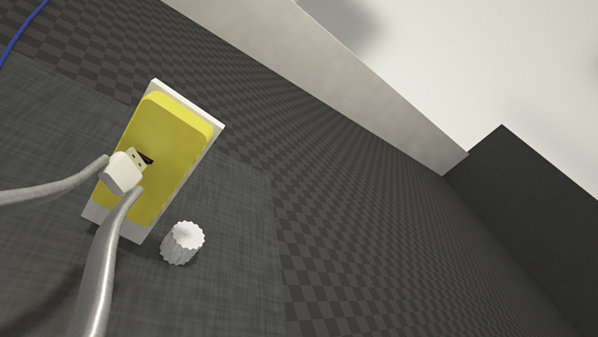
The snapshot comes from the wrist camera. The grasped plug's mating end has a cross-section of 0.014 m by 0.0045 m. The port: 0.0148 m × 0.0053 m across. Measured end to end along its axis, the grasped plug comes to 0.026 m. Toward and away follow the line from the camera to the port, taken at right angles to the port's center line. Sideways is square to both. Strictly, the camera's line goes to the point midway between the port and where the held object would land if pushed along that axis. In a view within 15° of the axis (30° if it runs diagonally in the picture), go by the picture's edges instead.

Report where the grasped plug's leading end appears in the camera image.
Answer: (137, 157)
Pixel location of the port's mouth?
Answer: (140, 157)
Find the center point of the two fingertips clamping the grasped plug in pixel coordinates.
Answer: (119, 176)
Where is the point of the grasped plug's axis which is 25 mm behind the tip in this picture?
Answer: (112, 183)
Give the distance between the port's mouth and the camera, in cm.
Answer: 20.5 cm
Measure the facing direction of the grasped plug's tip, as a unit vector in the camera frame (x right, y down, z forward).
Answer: [0.07, -0.57, 0.82]
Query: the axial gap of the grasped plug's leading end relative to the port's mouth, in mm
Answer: 4.4 mm
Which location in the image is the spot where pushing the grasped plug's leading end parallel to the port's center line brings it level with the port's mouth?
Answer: (141, 153)
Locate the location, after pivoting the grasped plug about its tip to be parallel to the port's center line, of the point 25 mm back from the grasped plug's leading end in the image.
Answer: (113, 180)
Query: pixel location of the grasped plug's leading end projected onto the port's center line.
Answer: (137, 160)
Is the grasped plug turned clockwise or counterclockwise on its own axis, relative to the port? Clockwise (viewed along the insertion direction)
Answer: Clockwise
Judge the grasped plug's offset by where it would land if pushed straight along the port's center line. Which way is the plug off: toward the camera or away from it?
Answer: Toward the camera, 2.0 mm.
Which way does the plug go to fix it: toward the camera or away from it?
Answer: Away from the camera, 2.0 mm.
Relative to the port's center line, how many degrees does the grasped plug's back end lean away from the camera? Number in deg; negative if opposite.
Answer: 5
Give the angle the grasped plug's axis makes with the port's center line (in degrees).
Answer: 5°
